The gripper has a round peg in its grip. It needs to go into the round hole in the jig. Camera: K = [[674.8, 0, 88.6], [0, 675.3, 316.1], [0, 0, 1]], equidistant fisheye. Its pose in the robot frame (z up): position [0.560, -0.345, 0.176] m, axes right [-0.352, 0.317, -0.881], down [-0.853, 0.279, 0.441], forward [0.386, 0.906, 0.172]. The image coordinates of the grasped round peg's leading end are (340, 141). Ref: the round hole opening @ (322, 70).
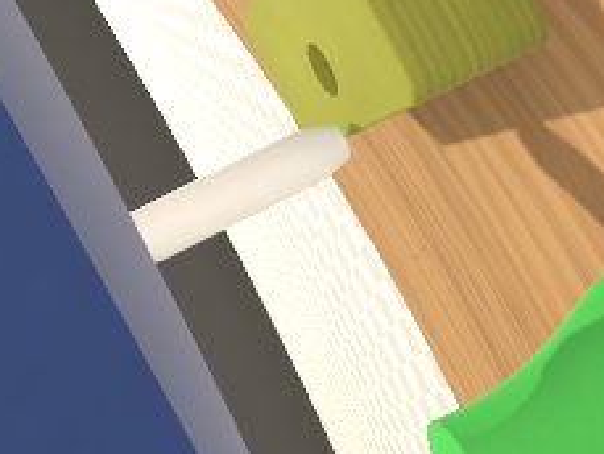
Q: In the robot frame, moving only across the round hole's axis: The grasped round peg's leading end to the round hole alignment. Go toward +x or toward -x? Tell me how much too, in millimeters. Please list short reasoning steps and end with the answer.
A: Move toward the bottom of the picture ≈ -13.5 mm, along [-0.87, 0.50, 0.00]
Move further from the camera ≈ -1.7 mm, along [0.50, 0.87, 0.00]
x: -13.5 × -0.87 + -1.7 × 0.5 = 10.9 mm
Answer: +x, 10.9 mm
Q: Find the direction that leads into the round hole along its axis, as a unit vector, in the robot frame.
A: [0.00, 0.00, -1.00]
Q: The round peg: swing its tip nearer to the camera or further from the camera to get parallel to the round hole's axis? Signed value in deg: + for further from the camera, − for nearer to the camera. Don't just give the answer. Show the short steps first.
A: If it were straight, the round peg would be seen about 74° from end-on
It's seen about 73° from end-on
Its tail end leans 74 - 73 = 1° nearer to the camera, so its tip points further from the camera
Answer: -1
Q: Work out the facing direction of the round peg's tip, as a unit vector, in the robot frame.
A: [0.00, 0.02, -1.00]
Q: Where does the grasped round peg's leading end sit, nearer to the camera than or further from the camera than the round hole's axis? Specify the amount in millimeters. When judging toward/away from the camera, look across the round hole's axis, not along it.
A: further, 1.7 mm
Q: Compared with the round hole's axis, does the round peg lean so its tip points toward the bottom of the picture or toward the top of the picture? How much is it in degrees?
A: down, 1°
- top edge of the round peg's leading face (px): (332, 124)
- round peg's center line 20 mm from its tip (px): (248, 185)
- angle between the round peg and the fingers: 90°
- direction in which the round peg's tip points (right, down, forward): [0.89, -0.44, -0.15]
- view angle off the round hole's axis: 73°
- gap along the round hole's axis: 2.7 mm
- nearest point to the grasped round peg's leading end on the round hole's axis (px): (310, 75)
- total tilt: 1°
